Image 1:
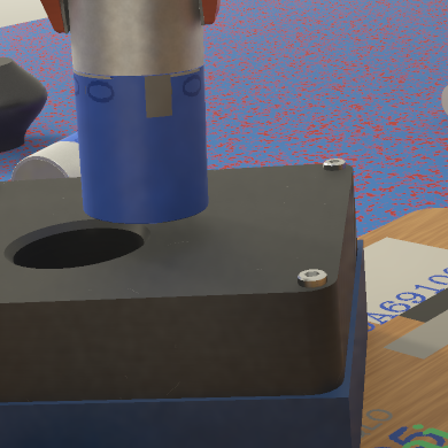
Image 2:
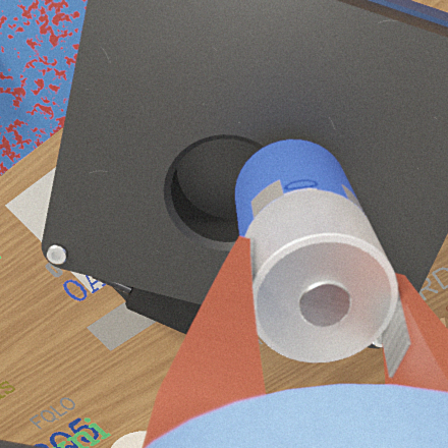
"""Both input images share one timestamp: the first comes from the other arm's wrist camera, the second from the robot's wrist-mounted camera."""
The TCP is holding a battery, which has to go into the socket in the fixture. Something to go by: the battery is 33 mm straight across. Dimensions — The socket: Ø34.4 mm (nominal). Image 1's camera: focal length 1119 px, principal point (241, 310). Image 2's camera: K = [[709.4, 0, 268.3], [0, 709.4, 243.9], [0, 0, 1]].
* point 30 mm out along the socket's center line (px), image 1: (59, 130)
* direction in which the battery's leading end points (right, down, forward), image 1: [0.02, 0.93, 0.37]
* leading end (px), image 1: (146, 206)
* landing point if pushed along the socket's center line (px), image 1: (148, 228)
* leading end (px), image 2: (291, 192)
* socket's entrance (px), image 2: (227, 195)
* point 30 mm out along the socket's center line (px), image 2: (222, 240)
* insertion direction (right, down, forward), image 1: [0.09, 0.92, 0.38]
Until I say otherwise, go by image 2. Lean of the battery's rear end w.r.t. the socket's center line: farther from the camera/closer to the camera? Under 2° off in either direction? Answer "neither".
neither
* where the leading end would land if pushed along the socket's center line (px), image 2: (290, 184)
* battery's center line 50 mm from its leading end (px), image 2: (316, 277)
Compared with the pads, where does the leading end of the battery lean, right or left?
left
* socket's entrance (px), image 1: (77, 242)
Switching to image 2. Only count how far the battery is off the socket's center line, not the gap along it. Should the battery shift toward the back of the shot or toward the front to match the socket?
Toward the back
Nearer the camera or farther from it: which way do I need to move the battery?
Farther from it.
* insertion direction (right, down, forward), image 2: [-0.01, -0.46, 0.89]
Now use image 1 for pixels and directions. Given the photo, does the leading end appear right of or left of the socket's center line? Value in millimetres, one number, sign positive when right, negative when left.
19.0
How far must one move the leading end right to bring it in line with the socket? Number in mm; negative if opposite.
-19.0
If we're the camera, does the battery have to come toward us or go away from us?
toward us
